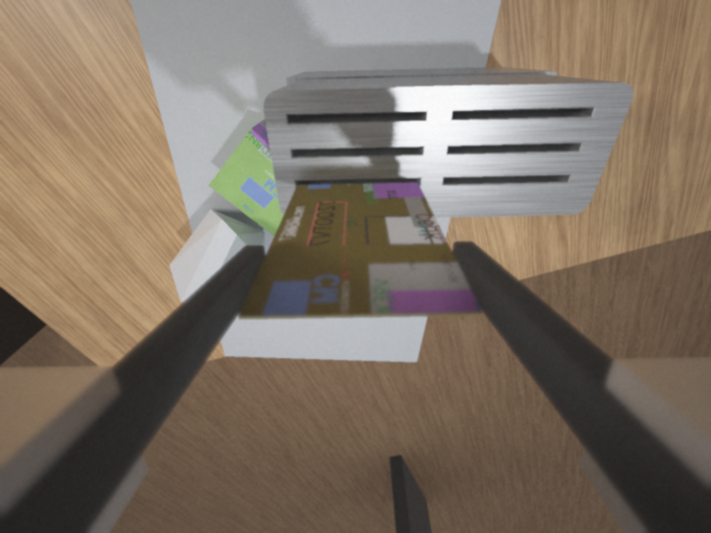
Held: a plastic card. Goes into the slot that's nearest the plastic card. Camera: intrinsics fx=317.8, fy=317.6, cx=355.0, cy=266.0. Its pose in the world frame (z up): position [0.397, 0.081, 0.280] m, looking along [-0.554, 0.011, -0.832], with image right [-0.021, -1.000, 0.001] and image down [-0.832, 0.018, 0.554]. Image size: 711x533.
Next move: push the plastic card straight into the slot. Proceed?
Yes. It's lined up and straight, so guide it straight in.
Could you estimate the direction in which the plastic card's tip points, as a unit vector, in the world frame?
[0.00, 0.00, -1.00]
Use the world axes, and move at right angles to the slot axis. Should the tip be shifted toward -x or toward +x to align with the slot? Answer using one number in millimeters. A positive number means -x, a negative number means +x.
0
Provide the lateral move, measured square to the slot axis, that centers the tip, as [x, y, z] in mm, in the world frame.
[0.2, -0.1, 0.0]
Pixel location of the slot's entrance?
[357, 183]
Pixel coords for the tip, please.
[357, 184]
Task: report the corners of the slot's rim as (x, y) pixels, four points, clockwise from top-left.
[295, 180], [420, 178], [420, 185], [295, 187]
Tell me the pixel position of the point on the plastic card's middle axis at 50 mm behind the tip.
[358, 238]
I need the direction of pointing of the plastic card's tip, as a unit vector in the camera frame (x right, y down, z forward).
[0.00, -0.55, 0.83]
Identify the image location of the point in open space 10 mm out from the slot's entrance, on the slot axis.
[357, 191]
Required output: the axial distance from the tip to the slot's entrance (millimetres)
2 mm
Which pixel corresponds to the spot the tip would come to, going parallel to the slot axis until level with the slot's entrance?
[357, 183]
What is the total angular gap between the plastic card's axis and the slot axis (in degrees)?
0 degrees
